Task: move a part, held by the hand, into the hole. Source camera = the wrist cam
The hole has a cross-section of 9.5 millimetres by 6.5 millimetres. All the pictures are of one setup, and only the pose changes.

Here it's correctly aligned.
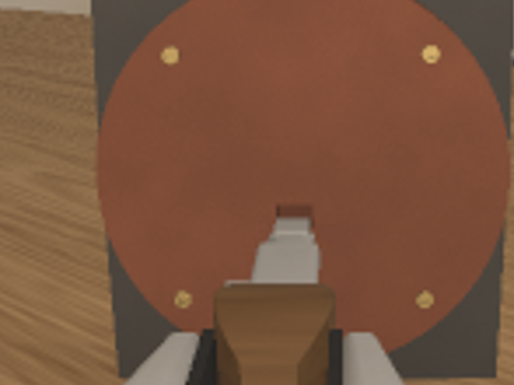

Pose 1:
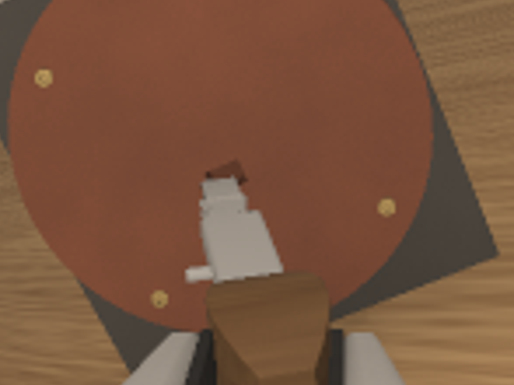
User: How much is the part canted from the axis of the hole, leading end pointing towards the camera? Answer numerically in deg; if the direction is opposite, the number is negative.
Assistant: 2
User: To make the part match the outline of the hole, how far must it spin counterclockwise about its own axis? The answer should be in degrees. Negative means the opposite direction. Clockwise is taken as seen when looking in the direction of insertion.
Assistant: 21
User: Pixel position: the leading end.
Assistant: x=218, y=188

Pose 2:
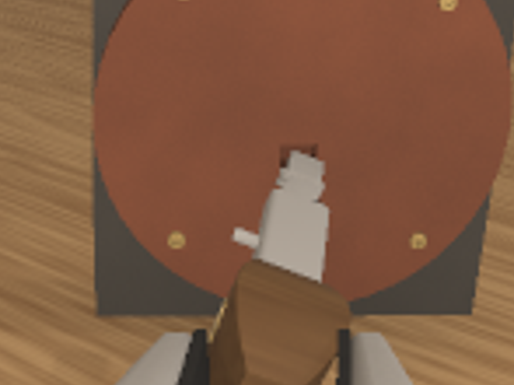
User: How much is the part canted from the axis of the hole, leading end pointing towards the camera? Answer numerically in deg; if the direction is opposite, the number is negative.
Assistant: 2
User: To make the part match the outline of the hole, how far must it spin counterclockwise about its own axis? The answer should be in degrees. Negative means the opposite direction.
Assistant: 18
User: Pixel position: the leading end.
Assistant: x=304, y=164

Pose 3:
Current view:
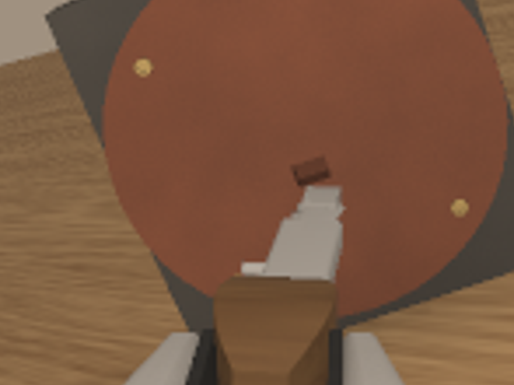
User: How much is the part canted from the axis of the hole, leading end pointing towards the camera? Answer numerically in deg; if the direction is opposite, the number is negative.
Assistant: 3
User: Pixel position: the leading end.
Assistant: x=324, y=196

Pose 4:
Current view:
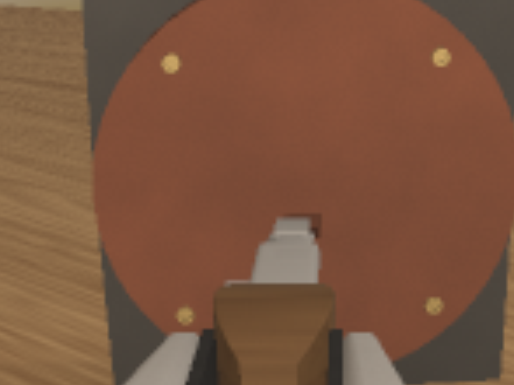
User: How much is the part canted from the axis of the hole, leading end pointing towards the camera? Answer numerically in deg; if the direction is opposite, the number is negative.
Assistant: -2
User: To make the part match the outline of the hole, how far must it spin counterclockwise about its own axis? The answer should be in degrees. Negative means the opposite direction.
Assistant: 0
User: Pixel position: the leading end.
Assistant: x=293, y=227

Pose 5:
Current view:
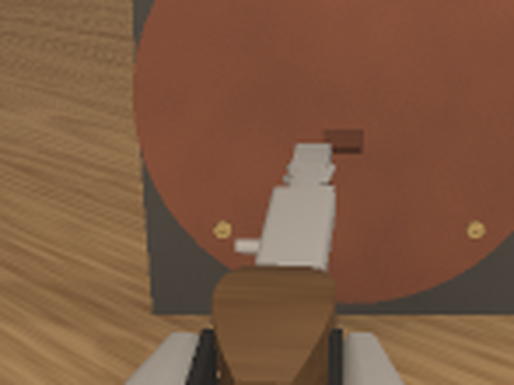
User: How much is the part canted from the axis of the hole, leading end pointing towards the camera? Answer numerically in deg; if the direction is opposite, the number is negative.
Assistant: 13
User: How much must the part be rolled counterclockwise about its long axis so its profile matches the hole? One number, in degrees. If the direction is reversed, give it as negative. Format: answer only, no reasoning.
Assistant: 0
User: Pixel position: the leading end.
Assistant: x=314, y=152
